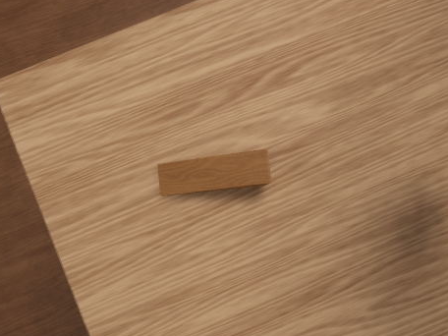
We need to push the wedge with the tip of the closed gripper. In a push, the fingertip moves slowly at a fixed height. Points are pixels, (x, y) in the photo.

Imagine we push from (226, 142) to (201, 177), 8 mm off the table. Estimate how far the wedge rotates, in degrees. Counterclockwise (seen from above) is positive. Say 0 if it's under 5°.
29

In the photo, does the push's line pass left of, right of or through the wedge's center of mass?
Left of it

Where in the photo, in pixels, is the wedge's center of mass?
(226, 172)

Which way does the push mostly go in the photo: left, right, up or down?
down
